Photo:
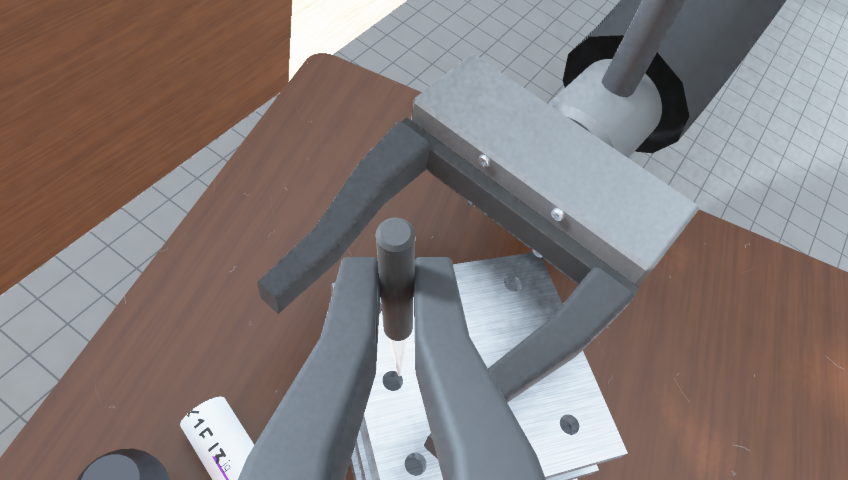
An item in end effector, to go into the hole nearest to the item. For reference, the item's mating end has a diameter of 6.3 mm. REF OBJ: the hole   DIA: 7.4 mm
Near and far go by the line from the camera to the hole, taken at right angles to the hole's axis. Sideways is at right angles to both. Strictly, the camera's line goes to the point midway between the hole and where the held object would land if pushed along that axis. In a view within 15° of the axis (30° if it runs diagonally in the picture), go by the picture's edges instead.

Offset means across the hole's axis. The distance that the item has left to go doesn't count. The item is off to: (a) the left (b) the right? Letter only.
b
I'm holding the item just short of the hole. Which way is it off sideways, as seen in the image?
Right.
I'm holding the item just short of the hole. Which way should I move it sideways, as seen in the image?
Left.
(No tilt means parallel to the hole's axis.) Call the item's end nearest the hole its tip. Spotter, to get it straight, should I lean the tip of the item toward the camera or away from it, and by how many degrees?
Toward the camera, 8°
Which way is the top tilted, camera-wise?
Toward the camera.
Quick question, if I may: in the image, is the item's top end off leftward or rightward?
It is off 8° leftward.
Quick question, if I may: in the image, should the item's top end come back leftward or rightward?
It should come back 8° rightward.
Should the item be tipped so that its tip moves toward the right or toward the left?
Its tip should move toward the left.
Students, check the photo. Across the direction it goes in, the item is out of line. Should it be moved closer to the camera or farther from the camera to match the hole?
Closer
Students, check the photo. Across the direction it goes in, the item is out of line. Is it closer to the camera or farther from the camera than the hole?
Farther
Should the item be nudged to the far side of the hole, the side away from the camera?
No
